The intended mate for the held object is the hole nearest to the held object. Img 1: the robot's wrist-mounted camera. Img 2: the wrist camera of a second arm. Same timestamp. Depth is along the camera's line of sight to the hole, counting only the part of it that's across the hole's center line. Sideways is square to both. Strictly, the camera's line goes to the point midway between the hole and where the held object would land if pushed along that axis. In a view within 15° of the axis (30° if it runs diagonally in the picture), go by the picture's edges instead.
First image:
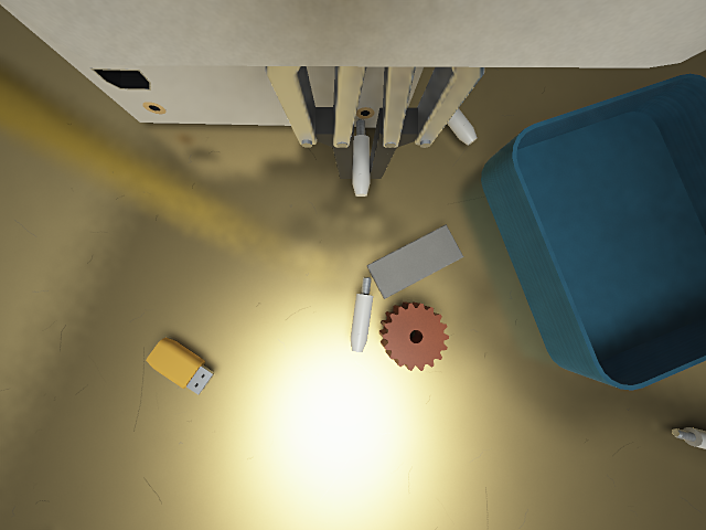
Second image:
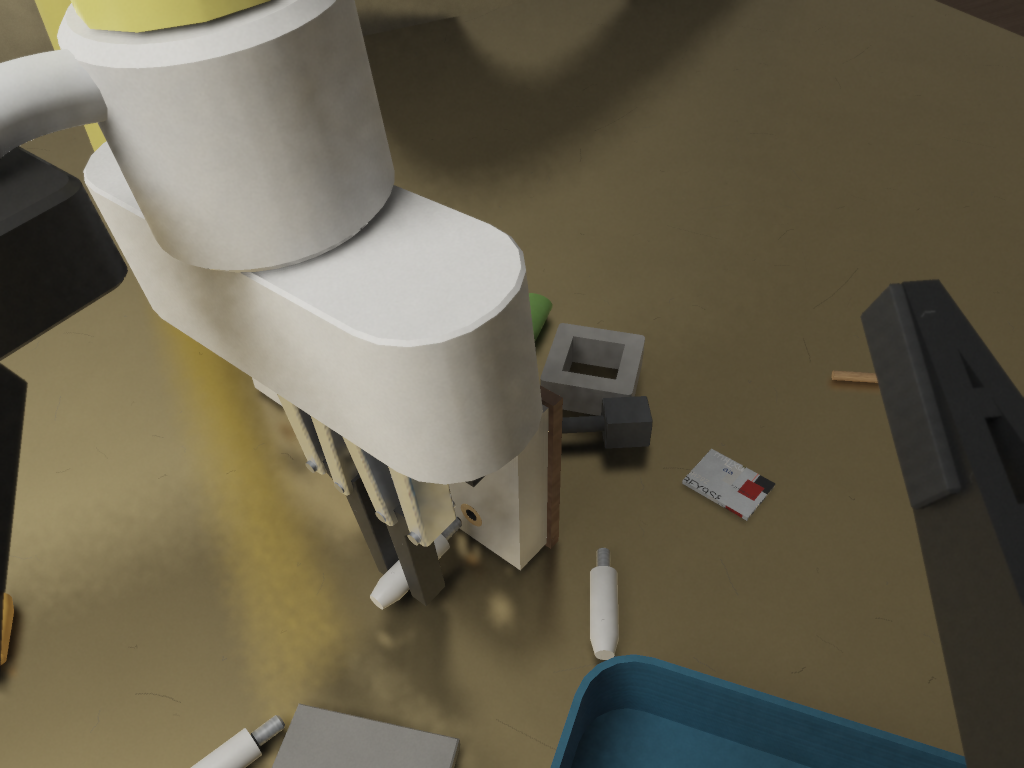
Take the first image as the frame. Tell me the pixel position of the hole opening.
(365, 113)
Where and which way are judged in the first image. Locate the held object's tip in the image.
(360, 120)
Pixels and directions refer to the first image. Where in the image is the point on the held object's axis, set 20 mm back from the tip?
(361, 153)
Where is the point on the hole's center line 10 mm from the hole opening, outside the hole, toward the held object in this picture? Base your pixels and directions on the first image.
(365, 128)
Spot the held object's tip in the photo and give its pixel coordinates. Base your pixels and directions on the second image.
(458, 519)
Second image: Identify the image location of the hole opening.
(471, 515)
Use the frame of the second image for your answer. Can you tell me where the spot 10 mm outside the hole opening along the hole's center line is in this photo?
(454, 530)
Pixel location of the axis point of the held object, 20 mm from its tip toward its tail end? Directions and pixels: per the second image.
(423, 554)
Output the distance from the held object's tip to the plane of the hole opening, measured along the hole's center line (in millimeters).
5
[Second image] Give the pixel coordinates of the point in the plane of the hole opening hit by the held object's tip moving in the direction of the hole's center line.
(466, 512)
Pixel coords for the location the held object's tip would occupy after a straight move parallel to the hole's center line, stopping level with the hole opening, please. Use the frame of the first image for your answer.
(360, 113)
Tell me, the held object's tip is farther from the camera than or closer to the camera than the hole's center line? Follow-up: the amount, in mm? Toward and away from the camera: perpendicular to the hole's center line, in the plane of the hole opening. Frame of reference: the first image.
0 mm
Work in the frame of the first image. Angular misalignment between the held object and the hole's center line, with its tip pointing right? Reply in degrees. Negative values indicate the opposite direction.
1
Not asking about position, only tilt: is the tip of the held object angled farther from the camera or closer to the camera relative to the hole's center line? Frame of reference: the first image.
closer
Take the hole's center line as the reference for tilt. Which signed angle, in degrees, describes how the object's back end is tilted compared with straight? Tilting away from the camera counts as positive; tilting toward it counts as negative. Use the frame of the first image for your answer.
+5°
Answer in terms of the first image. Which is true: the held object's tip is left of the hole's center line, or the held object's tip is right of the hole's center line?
left
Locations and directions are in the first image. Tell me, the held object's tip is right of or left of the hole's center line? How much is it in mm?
3 mm left
